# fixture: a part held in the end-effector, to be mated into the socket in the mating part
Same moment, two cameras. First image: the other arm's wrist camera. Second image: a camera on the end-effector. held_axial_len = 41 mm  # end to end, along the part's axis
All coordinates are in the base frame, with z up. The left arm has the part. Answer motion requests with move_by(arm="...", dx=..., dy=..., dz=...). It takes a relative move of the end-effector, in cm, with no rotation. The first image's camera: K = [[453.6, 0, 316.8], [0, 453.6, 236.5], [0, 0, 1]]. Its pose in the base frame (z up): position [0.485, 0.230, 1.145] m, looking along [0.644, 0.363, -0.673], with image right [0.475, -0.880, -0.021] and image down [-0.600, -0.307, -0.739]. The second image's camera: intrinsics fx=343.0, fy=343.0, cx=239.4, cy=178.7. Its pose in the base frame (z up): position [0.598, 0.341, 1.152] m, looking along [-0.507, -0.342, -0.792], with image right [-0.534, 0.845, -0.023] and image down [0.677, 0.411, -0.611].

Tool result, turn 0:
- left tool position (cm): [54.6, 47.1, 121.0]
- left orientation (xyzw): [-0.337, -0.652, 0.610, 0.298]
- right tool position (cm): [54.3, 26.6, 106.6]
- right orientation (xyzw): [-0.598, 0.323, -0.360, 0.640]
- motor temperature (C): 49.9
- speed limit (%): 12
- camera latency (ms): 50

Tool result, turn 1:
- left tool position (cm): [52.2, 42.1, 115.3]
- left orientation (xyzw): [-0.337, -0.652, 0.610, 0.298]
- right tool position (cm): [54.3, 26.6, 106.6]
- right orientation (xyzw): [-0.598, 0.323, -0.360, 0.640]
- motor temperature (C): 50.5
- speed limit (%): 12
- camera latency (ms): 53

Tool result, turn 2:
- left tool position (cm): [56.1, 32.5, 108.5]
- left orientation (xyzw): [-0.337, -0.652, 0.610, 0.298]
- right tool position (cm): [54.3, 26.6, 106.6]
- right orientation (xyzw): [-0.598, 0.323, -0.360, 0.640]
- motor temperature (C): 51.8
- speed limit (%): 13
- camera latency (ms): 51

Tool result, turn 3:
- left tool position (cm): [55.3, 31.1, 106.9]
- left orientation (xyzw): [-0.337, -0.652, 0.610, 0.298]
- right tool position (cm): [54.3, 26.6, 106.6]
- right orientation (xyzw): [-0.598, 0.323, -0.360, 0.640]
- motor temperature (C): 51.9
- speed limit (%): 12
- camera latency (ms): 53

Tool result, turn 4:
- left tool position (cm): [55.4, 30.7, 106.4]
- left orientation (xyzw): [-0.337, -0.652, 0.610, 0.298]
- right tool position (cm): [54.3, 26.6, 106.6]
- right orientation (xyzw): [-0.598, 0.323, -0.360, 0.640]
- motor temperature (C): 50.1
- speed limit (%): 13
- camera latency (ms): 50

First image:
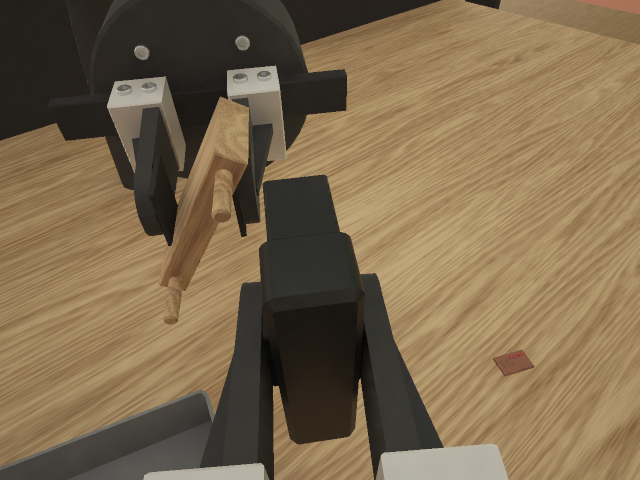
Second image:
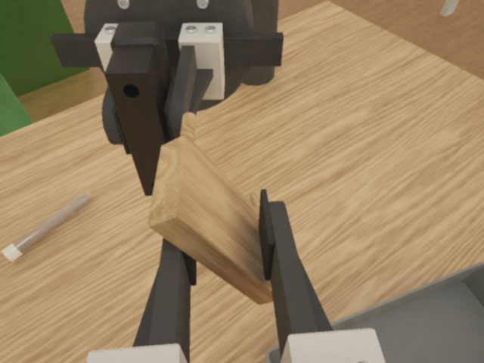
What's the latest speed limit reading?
13%
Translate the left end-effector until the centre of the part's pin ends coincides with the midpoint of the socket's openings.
move_by(arm="left", dx=1.1, dy=-2.5, dz=0.4)
